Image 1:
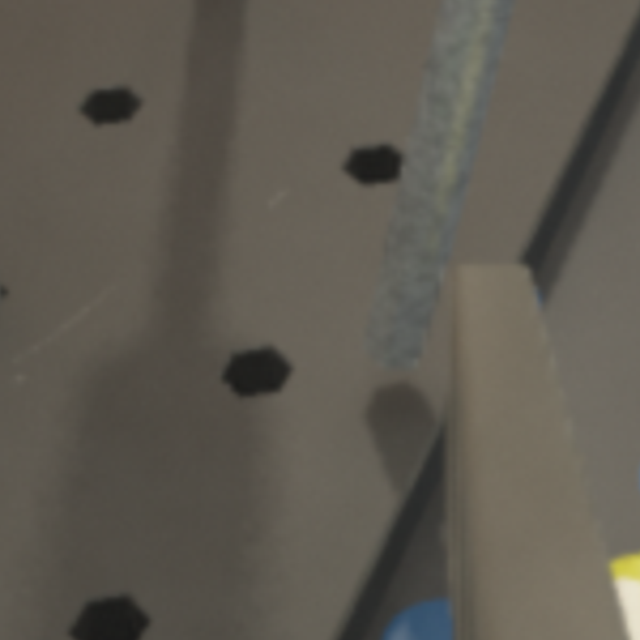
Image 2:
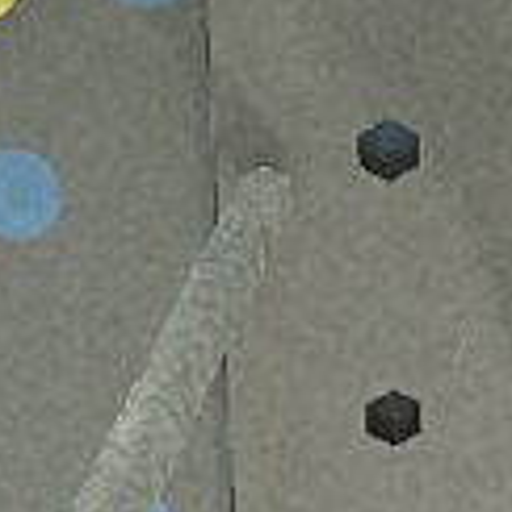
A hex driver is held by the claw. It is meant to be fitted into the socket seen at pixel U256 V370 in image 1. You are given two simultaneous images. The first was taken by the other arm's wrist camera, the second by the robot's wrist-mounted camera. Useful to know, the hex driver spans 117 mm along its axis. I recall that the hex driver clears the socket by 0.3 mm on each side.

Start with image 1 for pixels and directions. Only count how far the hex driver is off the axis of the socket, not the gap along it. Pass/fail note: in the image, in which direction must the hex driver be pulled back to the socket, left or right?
Left

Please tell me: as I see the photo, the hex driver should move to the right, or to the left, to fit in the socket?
To the left

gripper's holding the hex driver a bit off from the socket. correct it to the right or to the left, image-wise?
to the left

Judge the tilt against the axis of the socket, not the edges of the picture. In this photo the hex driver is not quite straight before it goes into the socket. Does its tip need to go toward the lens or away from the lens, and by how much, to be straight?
Away from the lens, 3°

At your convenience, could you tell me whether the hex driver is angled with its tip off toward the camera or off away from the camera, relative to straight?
Toward

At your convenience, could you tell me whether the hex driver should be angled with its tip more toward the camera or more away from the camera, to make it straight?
Away

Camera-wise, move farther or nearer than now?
Farther

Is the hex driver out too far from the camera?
No

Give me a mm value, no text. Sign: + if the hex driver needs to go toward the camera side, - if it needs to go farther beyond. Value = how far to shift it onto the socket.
-2.2

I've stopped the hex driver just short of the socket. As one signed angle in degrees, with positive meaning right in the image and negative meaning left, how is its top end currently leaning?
13°

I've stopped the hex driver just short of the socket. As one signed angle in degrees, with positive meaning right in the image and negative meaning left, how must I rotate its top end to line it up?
-13°

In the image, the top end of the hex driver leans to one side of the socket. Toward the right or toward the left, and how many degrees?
Toward the right, 13°
